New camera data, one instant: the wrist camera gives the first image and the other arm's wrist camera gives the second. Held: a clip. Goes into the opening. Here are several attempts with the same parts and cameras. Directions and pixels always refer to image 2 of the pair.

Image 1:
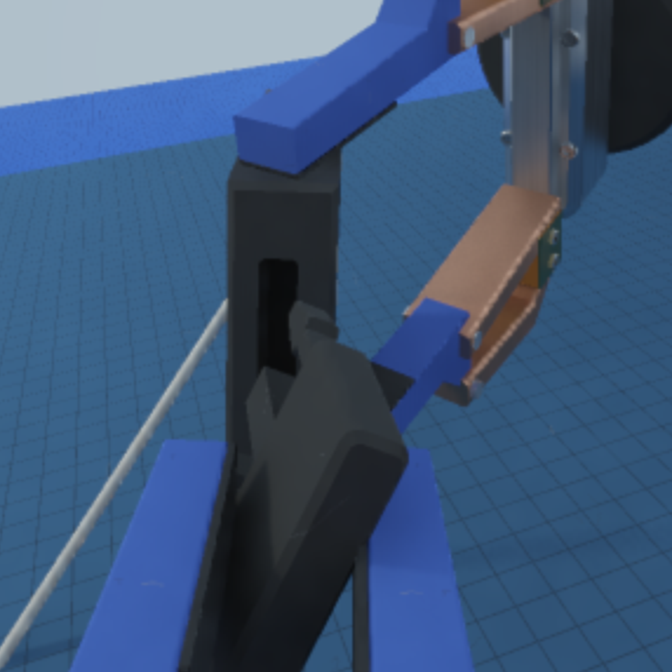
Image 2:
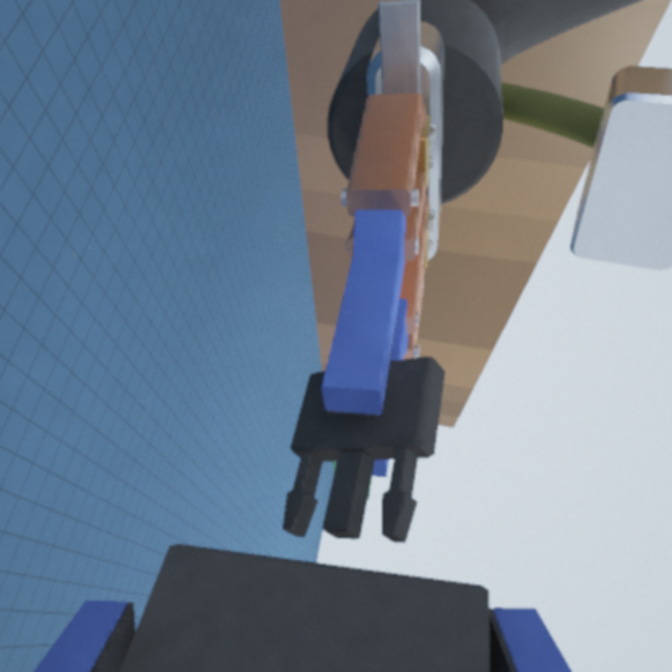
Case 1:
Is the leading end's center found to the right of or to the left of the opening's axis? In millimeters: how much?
0 mm
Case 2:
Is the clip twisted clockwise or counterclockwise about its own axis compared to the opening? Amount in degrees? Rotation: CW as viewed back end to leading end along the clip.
Clockwise, 25 degrees
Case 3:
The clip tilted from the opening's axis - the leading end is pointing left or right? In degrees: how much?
Left, 1 degree
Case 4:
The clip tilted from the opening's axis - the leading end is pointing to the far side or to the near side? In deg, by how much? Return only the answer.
Far side, 12 degrees
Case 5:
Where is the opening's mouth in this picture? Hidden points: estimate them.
(333, 581)
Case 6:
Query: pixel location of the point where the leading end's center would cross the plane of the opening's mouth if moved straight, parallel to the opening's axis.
(332, 581)

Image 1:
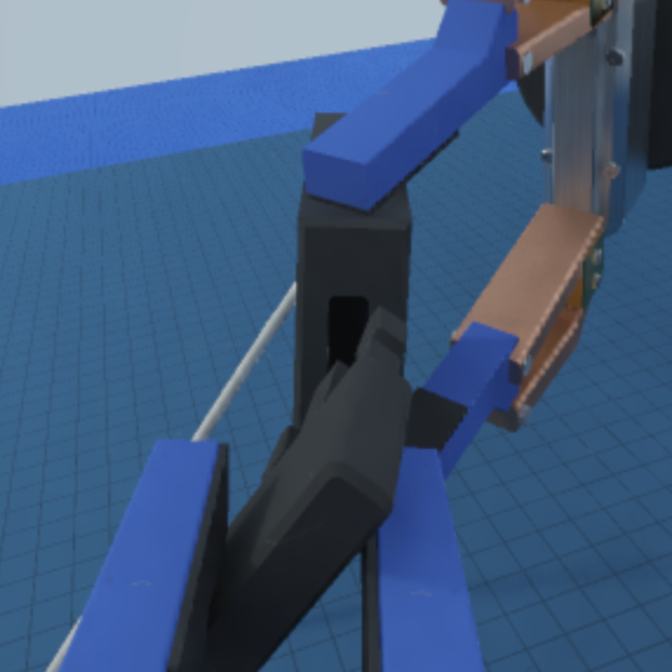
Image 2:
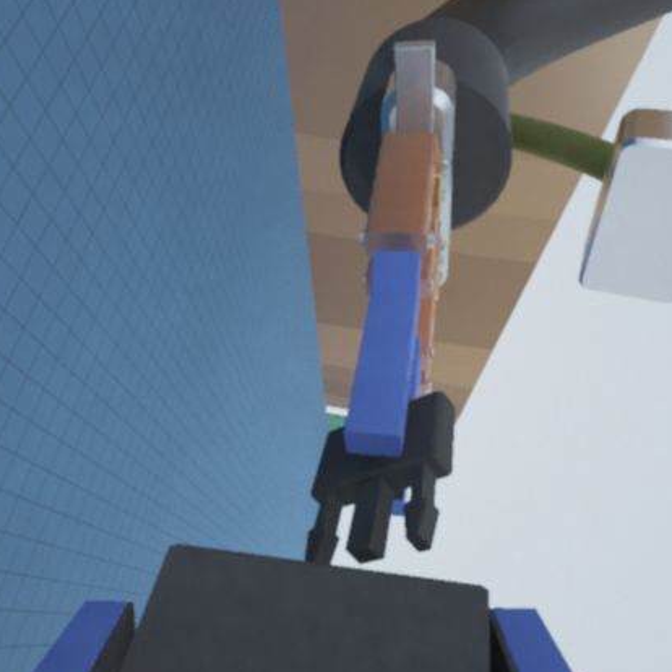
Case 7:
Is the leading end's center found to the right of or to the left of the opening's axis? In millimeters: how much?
Right, 5 mm
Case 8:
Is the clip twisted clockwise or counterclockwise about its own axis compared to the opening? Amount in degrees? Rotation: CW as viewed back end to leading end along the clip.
Clockwise, 31 degrees
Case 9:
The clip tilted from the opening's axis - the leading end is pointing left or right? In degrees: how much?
Left, 2 degrees
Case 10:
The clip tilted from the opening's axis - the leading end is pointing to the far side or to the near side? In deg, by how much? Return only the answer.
Near side, 10 degrees
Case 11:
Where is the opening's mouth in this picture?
(333, 581)
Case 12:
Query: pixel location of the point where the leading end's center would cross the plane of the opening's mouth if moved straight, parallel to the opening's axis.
(359, 586)
